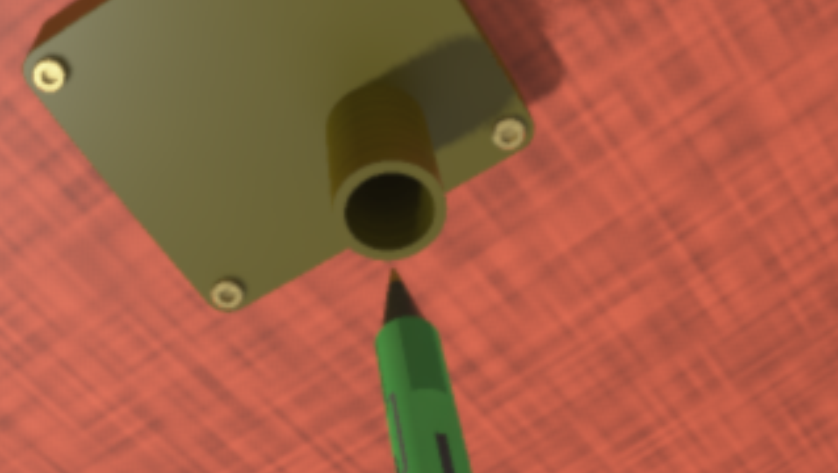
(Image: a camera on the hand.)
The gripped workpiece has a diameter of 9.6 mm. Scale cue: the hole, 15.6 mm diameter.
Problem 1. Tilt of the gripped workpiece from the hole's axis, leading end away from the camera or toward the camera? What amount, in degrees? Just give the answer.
toward, 3°
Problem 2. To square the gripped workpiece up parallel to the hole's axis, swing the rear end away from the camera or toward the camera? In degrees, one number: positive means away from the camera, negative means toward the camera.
-3
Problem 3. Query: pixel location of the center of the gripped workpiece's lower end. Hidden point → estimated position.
(393, 270)
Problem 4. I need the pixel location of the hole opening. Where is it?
(389, 212)
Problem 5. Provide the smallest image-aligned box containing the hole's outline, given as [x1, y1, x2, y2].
[344, 172, 435, 250]
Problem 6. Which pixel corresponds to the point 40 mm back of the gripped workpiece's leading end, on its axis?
(429, 450)
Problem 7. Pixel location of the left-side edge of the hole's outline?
(344, 219)
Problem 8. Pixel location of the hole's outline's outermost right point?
(435, 204)
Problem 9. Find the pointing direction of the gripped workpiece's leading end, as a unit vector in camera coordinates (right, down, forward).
[-0.18, -0.47, 0.86]
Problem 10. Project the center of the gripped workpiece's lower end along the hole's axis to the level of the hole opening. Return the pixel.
(384, 212)
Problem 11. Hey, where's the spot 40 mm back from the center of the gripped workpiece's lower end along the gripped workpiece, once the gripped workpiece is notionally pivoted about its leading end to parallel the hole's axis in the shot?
(421, 439)
